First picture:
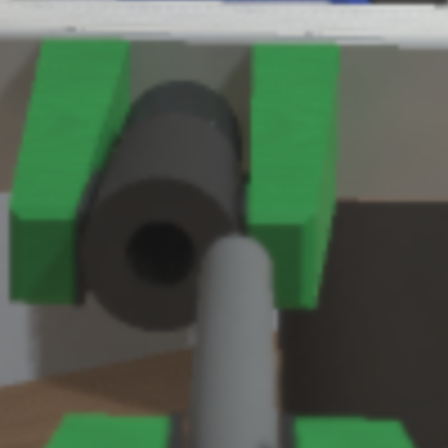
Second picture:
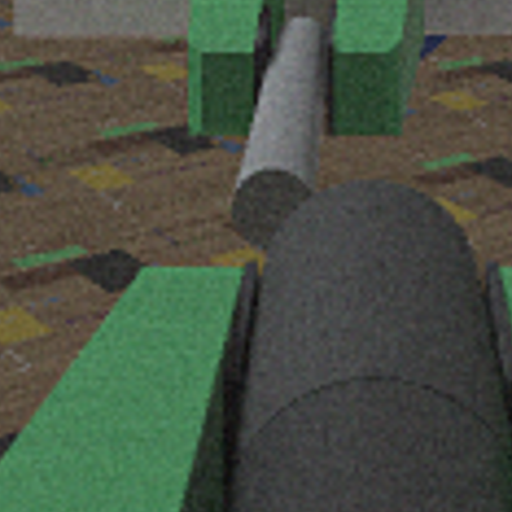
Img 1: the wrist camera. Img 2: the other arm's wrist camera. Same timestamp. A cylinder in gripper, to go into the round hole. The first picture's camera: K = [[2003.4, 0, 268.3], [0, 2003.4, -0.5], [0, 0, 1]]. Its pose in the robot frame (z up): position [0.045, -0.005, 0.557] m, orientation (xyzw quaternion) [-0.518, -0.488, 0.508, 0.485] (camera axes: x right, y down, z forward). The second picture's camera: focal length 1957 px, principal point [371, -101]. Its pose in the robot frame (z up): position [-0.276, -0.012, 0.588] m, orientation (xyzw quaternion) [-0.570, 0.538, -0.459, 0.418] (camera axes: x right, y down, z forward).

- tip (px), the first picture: [236, 270]
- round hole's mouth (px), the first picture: [160, 255]
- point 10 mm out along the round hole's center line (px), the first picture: [155, 281]
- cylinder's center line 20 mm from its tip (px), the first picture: [234, 340]
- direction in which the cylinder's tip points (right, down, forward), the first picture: [-0.01, -0.15, 0.99]
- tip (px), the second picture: [273, 209]
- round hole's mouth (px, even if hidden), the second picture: [370, 285]
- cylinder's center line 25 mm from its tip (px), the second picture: [285, 138]
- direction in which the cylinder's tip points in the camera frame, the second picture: [0.01, 0.09, -1.00]
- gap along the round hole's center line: 12.5 mm
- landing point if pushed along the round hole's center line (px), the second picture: [265, 260]
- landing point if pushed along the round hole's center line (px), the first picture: [236, 238]
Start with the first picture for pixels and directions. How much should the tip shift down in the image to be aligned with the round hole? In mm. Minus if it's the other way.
1.6
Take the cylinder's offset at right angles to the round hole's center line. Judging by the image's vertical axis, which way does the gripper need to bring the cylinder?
Down
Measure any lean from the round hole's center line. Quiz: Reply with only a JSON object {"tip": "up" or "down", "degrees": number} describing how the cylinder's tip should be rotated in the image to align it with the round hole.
{"tip": "down", "degrees": 2}
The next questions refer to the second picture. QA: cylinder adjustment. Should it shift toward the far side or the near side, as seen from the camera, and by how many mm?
Far side, 1.3 mm
